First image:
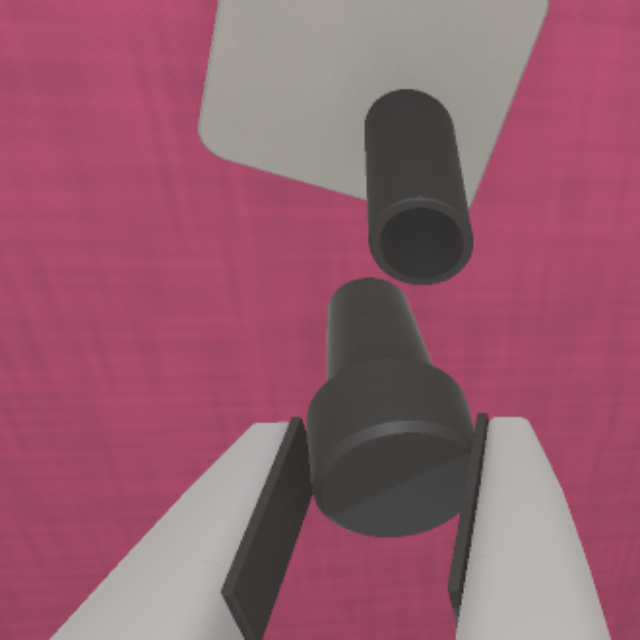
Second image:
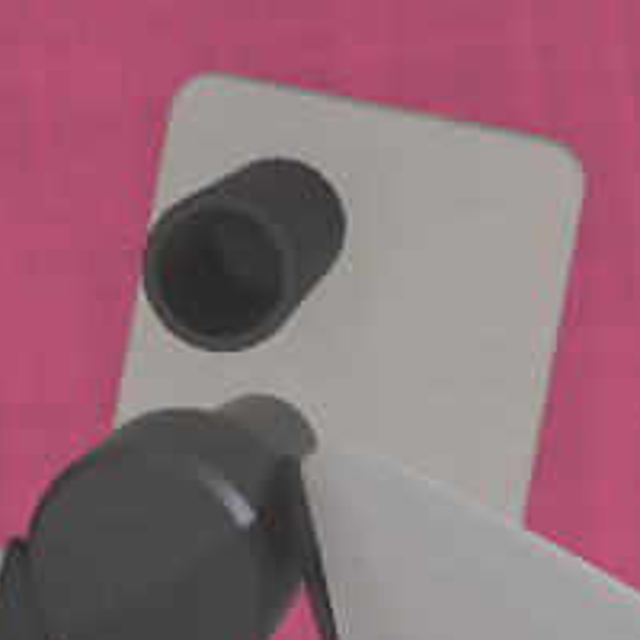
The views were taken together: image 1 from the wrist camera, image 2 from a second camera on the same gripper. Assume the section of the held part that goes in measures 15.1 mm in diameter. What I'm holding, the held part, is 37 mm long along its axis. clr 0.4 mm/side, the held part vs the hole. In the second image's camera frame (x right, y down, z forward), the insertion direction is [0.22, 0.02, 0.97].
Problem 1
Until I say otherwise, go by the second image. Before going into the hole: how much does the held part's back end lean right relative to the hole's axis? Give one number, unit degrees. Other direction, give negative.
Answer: -5
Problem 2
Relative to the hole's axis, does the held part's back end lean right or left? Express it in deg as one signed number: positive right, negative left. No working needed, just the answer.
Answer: -5
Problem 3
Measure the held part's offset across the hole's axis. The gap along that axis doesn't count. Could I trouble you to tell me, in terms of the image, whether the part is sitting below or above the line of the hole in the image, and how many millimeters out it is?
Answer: Below, 12 mm
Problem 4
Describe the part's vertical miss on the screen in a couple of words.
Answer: Too far down
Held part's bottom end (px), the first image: (368, 310)
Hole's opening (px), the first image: (422, 244)
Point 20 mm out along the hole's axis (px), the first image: (429, 308)
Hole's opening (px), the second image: (219, 272)
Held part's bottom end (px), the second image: (260, 453)
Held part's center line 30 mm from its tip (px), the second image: (168, 552)
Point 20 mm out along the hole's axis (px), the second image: (184, 300)
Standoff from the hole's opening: 38 mm
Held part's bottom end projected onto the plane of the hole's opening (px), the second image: (314, 373)
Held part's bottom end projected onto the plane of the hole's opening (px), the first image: (363, 181)
